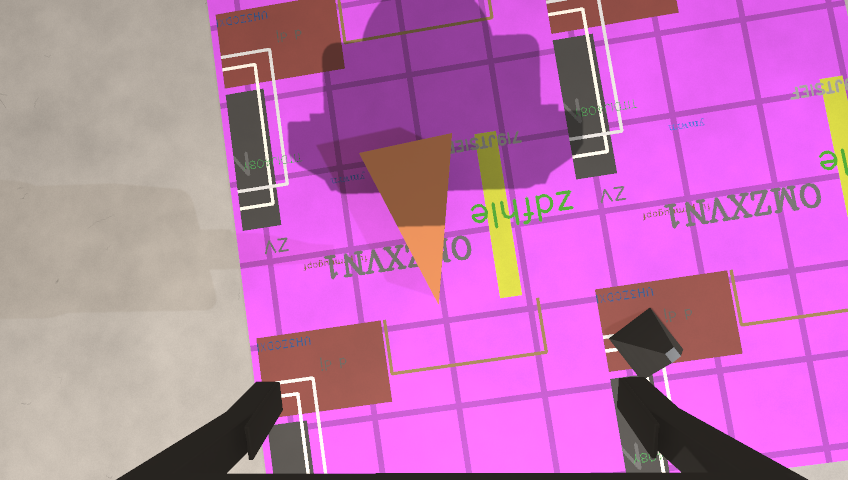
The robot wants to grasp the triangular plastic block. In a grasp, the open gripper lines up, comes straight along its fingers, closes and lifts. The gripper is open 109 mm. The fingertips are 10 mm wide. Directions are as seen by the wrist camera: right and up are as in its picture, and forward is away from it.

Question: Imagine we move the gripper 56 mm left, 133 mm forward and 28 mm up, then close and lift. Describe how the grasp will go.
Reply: A finger hits the triangular plastic block on the way in.

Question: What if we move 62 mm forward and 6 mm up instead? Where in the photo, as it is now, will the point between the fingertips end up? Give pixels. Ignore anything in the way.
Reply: [439, 333]

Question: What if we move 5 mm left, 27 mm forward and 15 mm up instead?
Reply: [429, 330]

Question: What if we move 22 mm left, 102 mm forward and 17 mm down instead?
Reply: [397, 358]

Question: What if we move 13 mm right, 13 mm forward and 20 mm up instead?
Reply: [481, 325]

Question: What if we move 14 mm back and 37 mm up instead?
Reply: [449, 285]

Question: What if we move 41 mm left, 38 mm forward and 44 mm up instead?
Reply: [343, 254]

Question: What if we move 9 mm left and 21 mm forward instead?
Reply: [420, 373]
